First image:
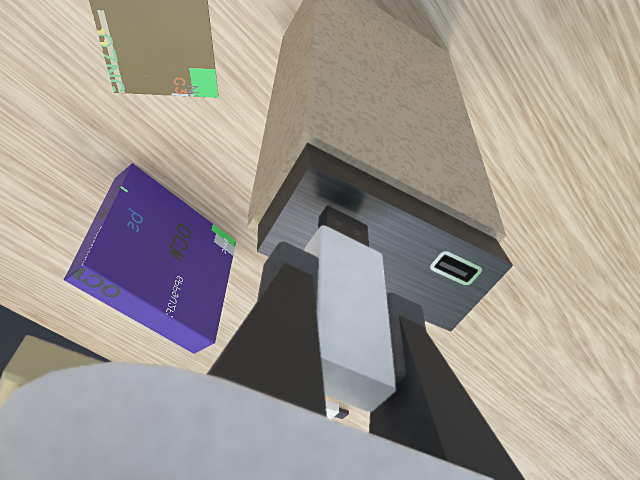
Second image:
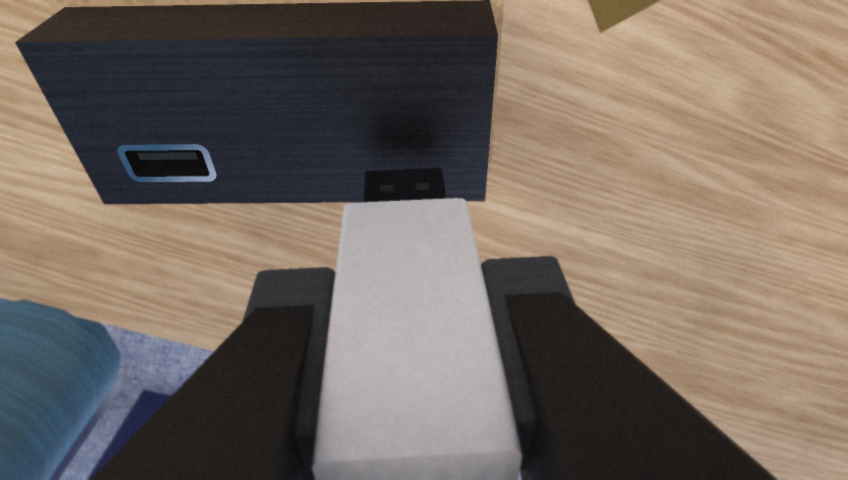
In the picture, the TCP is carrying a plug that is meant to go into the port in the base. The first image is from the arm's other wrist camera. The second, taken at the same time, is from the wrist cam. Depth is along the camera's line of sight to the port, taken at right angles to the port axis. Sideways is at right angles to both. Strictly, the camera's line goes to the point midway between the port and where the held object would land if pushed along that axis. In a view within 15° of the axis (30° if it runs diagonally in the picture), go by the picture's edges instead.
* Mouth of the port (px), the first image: [456, 268]
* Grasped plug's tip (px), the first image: [343, 220]
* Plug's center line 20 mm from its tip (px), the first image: [343, 273]
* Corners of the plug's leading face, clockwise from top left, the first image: [327, 204], [368, 224], [358, 237], [318, 216]
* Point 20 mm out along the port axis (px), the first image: [479, 316]
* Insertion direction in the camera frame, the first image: [-0.08, -0.56, 0.82]
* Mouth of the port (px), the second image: [167, 163]
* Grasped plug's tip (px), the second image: [404, 181]
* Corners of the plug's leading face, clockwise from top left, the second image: [364, 170], [442, 166], [442, 191], [367, 194]
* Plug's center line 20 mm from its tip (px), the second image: [408, 260]
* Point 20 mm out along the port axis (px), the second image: [115, 247]
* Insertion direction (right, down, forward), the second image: [0.01, -0.68, 0.73]
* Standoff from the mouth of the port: 4.4 mm
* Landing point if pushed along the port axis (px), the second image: [405, 164]
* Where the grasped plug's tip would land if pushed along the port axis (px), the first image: [341, 211]
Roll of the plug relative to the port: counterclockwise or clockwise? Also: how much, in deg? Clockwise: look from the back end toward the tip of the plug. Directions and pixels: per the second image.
0.0°
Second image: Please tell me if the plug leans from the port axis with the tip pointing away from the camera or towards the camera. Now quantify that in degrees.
7.0° away
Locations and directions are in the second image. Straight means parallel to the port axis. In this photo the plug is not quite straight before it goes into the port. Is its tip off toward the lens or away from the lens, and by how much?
Away from the lens, 7.0°
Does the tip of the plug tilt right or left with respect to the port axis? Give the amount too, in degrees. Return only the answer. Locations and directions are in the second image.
0.7° left
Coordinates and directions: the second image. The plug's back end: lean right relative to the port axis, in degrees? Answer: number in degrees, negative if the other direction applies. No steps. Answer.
0.7
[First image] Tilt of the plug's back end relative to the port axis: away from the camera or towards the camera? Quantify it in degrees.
0.9° away
